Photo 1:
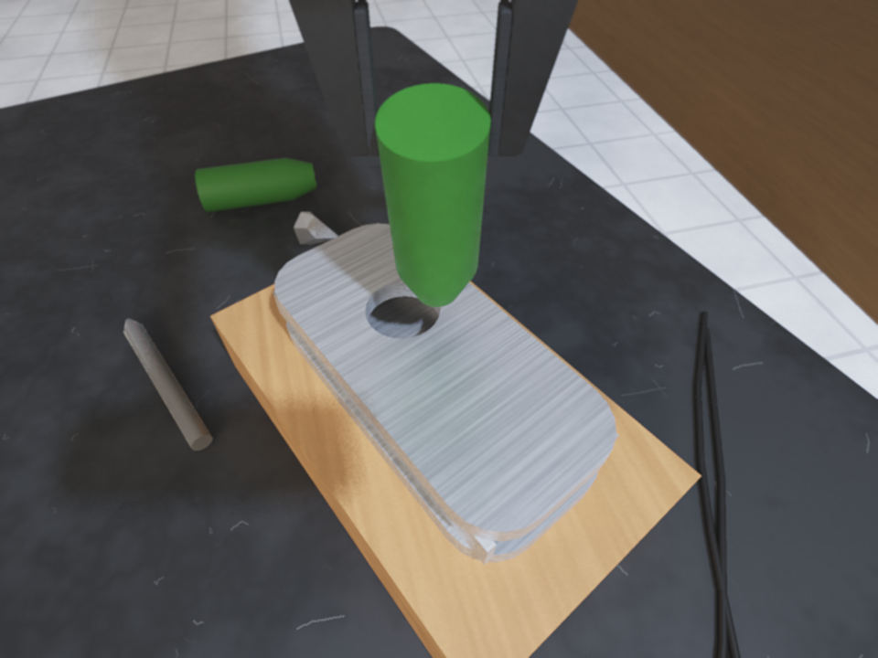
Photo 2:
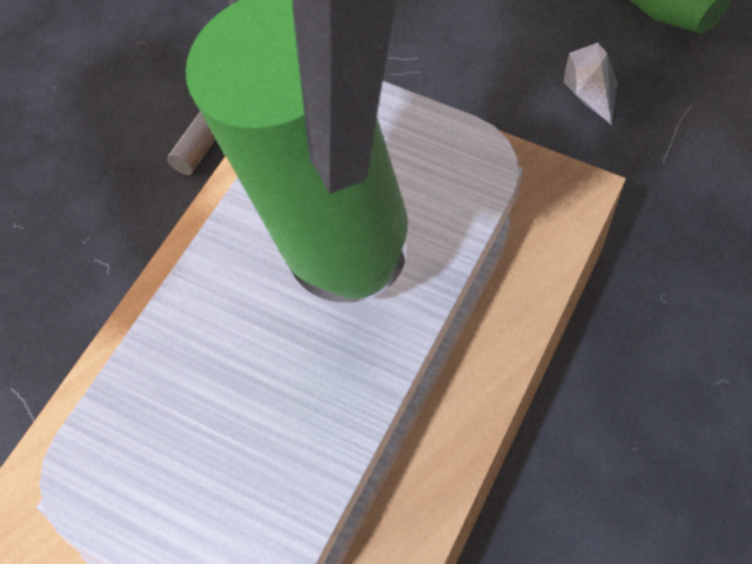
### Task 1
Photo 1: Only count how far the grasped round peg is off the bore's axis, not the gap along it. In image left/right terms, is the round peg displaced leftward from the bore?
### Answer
No

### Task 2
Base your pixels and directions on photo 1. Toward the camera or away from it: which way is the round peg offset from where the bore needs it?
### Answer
Toward

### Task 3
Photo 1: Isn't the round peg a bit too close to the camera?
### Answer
Yes

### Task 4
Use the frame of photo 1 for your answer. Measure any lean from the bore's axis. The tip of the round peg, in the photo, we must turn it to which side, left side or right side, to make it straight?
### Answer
left

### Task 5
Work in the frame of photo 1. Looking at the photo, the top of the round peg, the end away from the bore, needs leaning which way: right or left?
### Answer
right

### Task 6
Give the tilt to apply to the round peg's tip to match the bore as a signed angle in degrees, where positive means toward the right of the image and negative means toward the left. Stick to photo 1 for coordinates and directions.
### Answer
-2°

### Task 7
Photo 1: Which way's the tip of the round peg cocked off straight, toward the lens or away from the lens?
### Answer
Away
